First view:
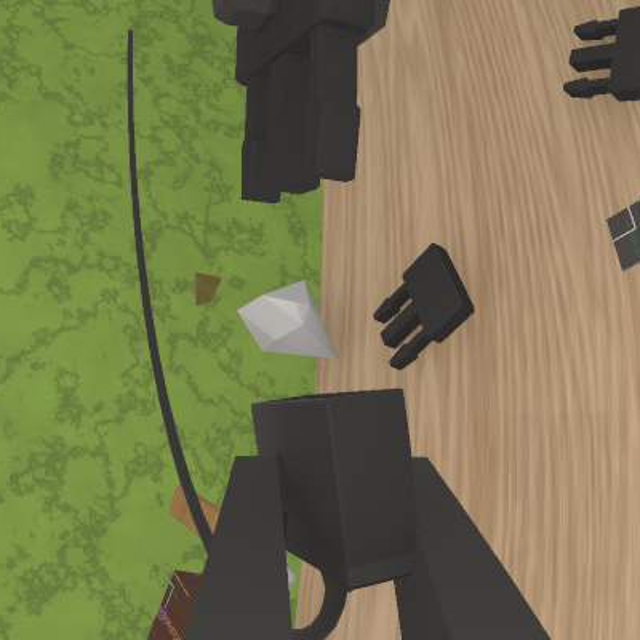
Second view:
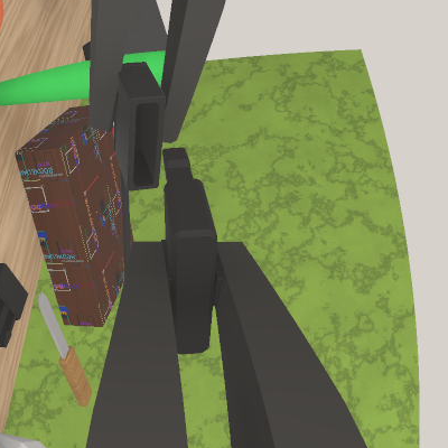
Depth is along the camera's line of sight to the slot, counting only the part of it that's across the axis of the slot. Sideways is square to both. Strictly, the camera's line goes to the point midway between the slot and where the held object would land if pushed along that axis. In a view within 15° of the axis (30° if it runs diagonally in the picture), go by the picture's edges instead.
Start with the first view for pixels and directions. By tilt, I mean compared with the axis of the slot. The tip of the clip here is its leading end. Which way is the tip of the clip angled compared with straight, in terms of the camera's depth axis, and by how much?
Away from the camera, 5°
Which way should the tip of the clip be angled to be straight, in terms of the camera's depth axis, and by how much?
Toward the camera, 5°
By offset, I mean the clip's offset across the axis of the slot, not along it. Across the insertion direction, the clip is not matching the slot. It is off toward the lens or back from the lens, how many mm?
Toward the lens, 6.1 mm.
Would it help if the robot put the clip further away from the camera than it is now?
Yes
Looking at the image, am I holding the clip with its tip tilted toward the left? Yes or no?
Yes
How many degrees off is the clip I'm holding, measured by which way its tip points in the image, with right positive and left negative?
-13°
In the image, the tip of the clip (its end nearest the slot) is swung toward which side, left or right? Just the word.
left
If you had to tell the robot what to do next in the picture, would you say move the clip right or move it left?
I'd say move it left.
